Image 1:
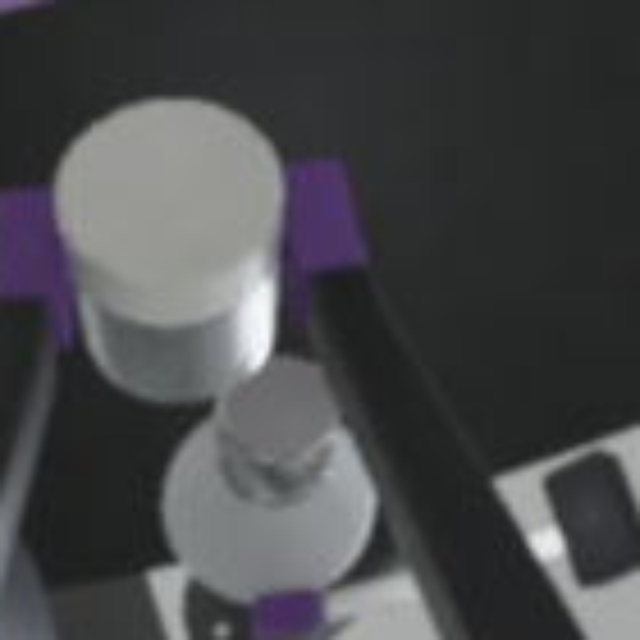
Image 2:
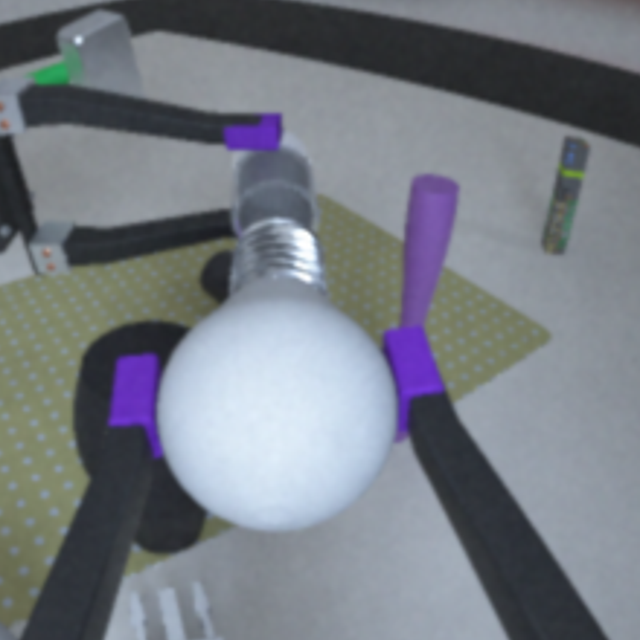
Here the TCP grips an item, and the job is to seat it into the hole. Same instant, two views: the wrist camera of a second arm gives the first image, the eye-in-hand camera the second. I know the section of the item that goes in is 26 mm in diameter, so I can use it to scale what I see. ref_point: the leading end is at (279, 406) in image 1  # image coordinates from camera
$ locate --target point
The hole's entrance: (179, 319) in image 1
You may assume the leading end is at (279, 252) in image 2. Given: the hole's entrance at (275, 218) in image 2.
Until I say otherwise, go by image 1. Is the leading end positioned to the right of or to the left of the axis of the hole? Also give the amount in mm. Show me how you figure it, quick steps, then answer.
Leading end at (279, 406), hole at (179, 319)
Gap along the axis ≈ 44.2 mm
Pushed straight in, it lands at (289, 305)
Its miss has a component of 109.6 px to the right
Scale that way ≈ 5.95 px/mm
Offset = 109.6 / 5.95 = 18.4 mm
Answer: right, 18.4 mm
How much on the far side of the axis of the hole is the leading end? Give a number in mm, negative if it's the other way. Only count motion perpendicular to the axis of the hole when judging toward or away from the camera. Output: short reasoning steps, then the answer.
Image 1: leading end at (279, 406), hole at (179, 319)
Image 2: leading end at (279, 252), hole at (275, 218)
Let g be the gap along the axis, d the offset away from image 1's camera, and s the offset to the right in image 1
s ≈ 18.4 mm
In image 1 it looks 20.2 mm out along the axis: 0.46 g - 0.88 d + 0.1 s = 20.2
In image 2 it looks 0.1 mm across the axis (right is positive): 0.99 d - 0.12 s = 0.1
Solving: g = 44.4 mm, d = 2.3 mm
Answer: 2.3
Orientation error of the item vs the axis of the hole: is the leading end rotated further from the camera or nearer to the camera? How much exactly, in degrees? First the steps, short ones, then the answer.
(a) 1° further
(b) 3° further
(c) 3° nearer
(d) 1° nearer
Leading end at (279, 406)
50 mm back along its center line: (269, 491)
If it were straight, that would be at (270, 482)
The difference has a component of 9.4 px nearer to the camera
At about 3.77 px/mm, that's 9.4 / 3.77 = 2.5 mm
Its back end leans asin(2.5 / 50) = 3° that way, so its leading end points further from the camera
Answer: b
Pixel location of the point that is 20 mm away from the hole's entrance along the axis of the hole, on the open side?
(184, 368)
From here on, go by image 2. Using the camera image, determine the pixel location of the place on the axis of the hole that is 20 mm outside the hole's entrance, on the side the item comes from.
(278, 252)
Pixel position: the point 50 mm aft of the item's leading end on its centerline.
(277, 386)
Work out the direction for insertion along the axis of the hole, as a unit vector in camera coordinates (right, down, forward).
[0.02, -0.60, 0.80]
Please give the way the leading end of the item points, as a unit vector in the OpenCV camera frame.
[0.07, -0.61, 0.79]
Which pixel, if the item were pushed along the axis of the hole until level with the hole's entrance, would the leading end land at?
(272, 173)
